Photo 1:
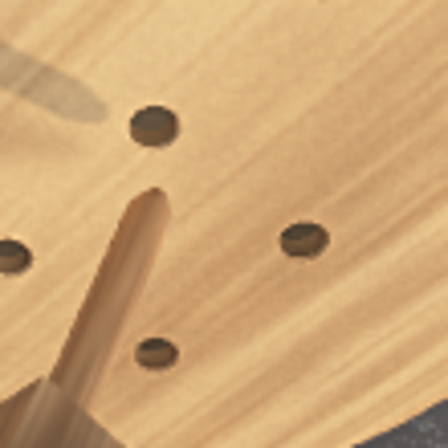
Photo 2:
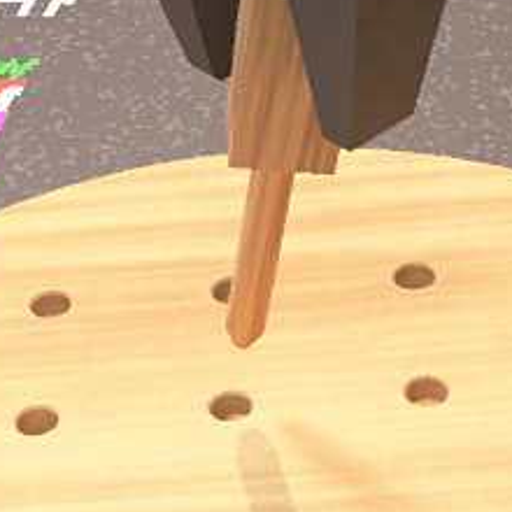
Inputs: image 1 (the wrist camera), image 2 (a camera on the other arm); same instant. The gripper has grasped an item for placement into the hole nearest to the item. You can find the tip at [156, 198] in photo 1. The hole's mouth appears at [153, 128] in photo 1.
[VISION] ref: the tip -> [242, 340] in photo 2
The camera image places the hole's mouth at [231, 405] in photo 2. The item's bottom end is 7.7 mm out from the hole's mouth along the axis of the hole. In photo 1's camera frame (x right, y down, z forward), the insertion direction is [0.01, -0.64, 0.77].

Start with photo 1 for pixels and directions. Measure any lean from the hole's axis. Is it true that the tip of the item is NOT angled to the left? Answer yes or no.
yes
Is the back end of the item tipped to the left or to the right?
left
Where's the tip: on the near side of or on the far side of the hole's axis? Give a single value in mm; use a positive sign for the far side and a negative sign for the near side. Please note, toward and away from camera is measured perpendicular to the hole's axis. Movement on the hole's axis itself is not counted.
2.5
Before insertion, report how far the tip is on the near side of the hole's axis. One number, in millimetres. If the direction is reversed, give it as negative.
-2.5
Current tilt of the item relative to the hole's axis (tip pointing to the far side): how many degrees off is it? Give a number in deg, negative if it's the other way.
3.8
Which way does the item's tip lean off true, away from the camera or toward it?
Away
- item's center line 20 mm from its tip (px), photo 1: [96, 337]
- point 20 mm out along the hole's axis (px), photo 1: [172, 262]
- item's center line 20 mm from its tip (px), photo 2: [264, 217]
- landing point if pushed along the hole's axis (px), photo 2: [249, 395]
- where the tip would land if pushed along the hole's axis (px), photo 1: [149, 150]
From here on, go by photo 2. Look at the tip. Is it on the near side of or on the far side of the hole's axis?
far side
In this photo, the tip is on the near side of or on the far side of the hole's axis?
far side
